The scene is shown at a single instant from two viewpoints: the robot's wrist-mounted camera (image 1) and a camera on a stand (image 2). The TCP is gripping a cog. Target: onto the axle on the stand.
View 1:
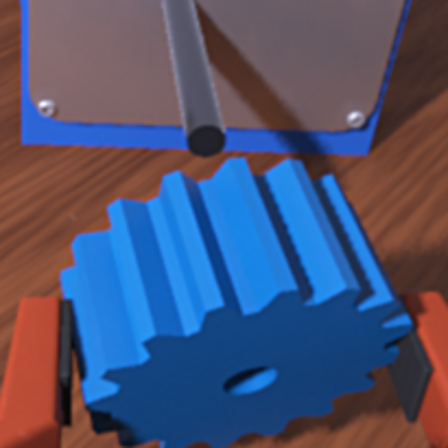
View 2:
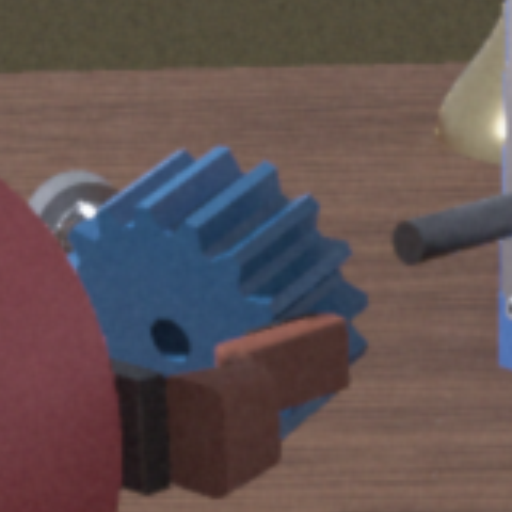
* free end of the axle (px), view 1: [206, 141]

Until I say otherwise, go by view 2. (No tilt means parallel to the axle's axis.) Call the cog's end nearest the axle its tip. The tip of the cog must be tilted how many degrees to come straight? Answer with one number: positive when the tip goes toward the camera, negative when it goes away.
+5°

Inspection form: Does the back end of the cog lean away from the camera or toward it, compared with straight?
The back end leans 5° toward the camera.
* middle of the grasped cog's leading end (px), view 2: [248, 278]
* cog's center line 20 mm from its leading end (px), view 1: [243, 362]

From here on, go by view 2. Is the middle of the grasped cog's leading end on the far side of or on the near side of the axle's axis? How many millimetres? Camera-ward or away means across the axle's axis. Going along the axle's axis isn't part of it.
far side, 3.6 mm

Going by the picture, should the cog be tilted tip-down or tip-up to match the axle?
tip-down

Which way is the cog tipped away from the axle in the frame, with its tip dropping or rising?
rising
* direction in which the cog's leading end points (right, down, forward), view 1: [-0.19, -0.73, 0.66]
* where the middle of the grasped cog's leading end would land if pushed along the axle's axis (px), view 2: [392, 238]
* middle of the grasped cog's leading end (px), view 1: [207, 256]
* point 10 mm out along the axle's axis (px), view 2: [367, 254]

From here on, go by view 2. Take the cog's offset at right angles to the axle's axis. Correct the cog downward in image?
Yes

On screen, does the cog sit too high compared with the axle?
Yes
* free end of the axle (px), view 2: [407, 243]
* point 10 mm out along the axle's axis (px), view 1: [212, 170]
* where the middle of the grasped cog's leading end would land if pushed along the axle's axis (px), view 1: [187, 140]

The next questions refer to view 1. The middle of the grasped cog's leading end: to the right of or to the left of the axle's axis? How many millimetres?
left, 3.8 mm

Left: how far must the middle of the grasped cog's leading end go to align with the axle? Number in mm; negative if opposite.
-3.8
